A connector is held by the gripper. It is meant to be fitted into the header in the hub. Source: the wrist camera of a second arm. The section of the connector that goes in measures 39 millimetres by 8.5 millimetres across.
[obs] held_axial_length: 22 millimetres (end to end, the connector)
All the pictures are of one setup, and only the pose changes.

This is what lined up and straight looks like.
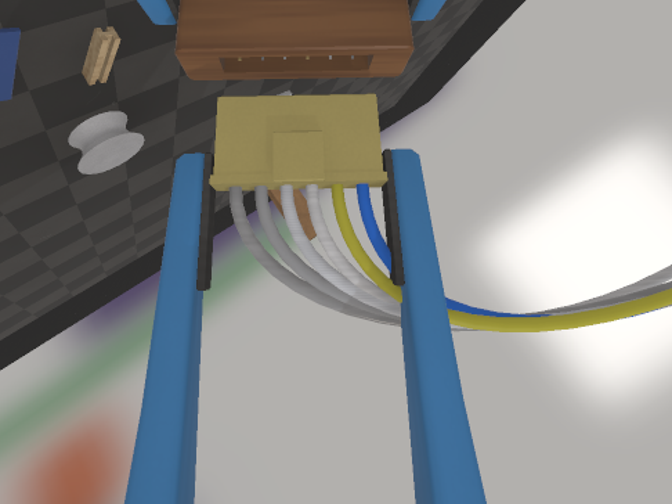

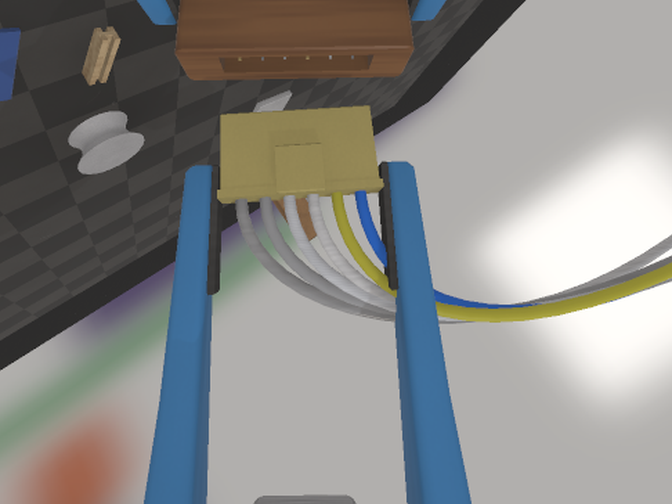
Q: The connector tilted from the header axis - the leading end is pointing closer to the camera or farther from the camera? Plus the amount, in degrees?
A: 0.1 deg closer
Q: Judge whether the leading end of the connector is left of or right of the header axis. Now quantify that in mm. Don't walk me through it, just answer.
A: 1 mm left
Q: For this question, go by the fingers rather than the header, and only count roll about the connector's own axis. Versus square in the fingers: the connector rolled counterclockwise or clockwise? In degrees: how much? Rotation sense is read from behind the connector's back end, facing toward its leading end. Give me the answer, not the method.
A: 0.7 deg clockwise
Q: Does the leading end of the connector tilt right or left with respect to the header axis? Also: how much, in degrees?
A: 2.8 deg left
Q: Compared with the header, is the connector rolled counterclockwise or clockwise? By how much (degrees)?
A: 0.7 deg clockwise
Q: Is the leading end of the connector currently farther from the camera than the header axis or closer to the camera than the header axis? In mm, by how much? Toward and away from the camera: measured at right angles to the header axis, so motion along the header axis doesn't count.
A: 7 mm farther

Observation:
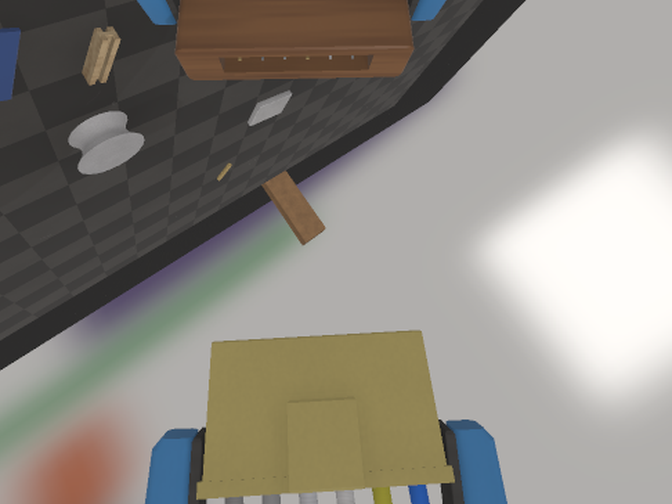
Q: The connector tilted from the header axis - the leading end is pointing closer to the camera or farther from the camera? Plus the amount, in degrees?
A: 14.3 deg farther
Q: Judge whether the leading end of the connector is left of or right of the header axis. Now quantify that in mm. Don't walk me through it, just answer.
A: 3 mm right
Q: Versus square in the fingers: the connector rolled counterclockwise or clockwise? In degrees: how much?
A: 0.2 deg counterclockwise
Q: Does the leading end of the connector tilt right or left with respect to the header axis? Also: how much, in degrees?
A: 1.7 deg left
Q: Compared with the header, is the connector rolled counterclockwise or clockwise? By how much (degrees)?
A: 0.0 deg
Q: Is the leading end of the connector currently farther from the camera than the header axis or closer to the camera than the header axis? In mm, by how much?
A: 8 mm closer

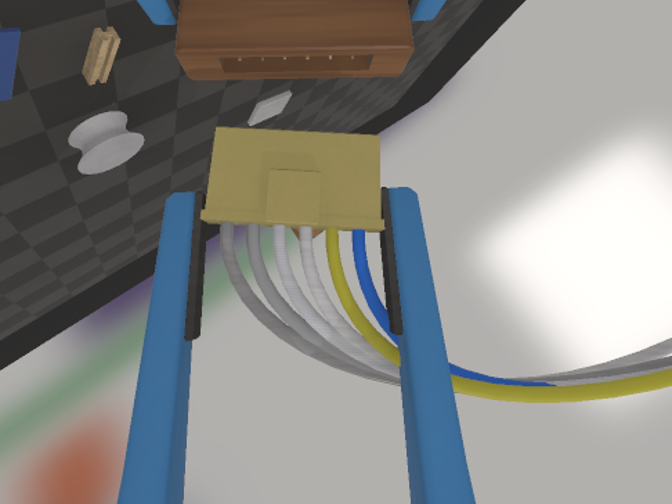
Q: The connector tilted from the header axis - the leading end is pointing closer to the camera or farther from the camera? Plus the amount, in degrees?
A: 0.0 deg
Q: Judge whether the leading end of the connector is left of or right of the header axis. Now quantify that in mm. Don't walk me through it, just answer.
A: 0 mm
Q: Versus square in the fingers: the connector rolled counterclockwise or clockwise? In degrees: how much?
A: 0.0 deg
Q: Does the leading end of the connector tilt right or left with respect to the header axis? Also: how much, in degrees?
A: 4.4 deg right
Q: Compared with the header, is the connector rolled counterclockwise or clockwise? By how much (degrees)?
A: 0.1 deg counterclockwise
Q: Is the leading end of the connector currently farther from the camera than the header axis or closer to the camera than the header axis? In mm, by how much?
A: 0 mm
